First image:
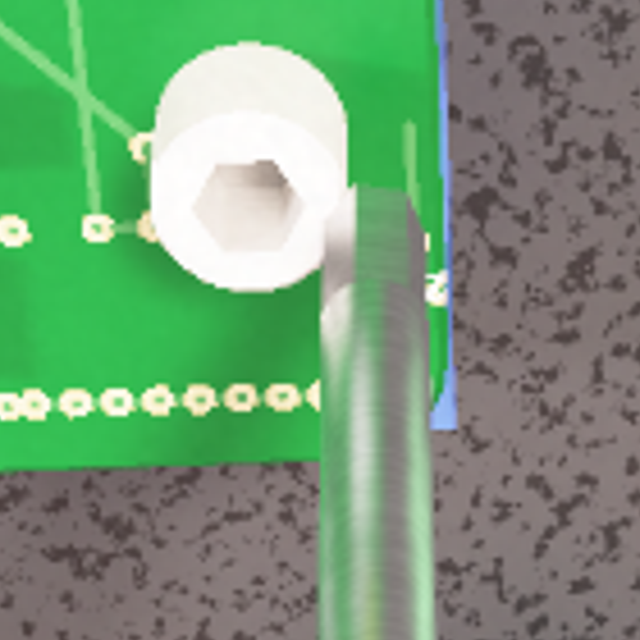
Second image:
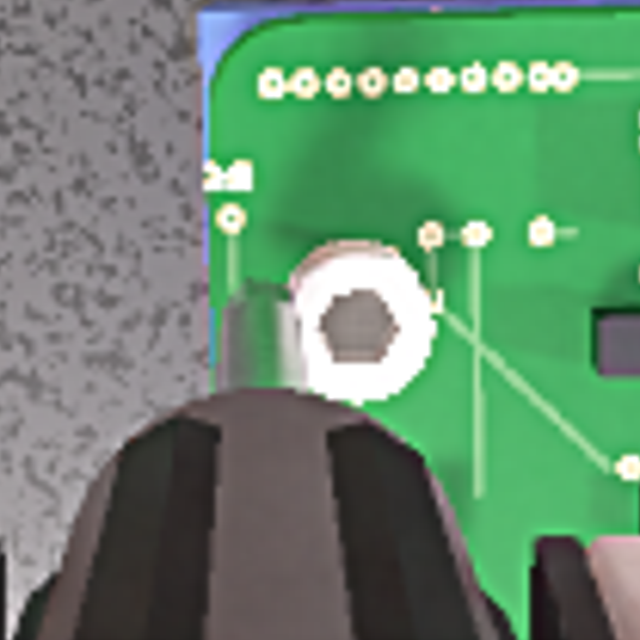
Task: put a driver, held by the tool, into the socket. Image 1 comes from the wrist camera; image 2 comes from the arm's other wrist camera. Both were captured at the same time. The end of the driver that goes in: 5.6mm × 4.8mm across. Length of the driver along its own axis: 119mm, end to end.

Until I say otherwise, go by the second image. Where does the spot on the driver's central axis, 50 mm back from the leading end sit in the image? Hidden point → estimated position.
(263, 478)
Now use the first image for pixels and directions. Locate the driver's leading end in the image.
(374, 225)
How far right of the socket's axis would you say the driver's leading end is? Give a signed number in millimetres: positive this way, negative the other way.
6.6
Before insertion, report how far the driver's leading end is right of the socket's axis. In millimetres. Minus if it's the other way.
6.6
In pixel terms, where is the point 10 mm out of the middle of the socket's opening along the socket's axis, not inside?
(245, 309)
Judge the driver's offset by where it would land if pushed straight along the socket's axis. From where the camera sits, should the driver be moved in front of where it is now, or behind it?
in front
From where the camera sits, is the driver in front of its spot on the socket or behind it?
behind
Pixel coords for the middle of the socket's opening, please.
(248, 207)
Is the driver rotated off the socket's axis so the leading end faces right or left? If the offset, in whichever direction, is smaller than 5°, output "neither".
neither
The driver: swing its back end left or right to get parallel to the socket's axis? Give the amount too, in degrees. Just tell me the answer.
0°
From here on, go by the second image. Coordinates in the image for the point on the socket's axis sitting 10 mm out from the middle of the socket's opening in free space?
(363, 354)
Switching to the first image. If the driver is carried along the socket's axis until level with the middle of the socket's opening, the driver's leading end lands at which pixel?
(374, 223)
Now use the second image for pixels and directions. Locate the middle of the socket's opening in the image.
(357, 328)
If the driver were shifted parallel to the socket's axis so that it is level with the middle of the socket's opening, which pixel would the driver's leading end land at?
(261, 314)
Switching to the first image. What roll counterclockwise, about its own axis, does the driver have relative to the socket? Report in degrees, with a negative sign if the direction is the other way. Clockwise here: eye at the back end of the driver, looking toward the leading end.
-11
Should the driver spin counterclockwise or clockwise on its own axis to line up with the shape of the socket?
Counterclockwise
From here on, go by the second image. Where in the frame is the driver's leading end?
(261, 314)
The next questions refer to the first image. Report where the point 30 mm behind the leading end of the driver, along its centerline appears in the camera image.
(377, 557)
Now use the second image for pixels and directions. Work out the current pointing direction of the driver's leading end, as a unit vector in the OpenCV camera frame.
[0.02, -0.16, 0.99]
